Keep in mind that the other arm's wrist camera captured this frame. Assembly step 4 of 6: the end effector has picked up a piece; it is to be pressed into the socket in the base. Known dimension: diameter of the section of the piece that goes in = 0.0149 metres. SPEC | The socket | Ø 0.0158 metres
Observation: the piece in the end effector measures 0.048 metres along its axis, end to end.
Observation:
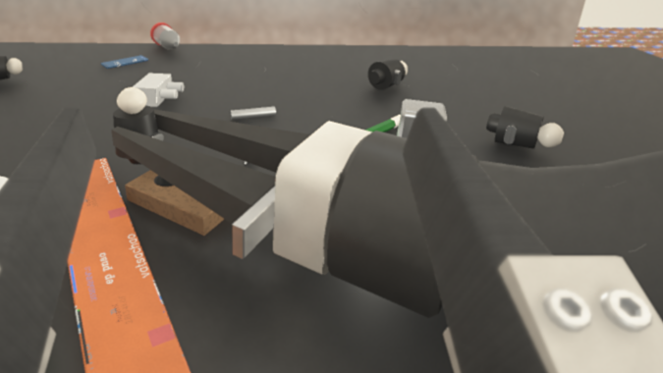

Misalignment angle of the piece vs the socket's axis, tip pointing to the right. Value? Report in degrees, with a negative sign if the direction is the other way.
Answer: 1
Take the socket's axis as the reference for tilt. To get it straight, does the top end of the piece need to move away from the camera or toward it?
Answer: Toward
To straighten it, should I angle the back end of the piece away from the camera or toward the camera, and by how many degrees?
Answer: Toward the camera, 3 degrees
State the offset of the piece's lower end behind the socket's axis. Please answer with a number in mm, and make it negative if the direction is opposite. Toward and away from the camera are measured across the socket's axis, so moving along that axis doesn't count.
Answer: 18.8
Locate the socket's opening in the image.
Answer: (168, 179)
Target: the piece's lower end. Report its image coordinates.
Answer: (140, 160)
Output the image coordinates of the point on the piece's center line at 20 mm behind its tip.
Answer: (136, 131)
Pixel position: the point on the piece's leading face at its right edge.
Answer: (149, 159)
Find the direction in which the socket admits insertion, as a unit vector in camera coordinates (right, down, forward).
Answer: [0.01, 0.91, 0.40]
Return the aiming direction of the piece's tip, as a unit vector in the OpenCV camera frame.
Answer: [0.03, 0.93, 0.35]
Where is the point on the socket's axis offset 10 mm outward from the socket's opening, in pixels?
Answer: (166, 165)
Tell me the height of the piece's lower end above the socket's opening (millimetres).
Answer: 5.5 mm
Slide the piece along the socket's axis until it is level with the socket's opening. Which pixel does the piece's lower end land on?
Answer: (140, 167)
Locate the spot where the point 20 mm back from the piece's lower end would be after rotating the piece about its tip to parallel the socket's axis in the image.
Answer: (136, 132)
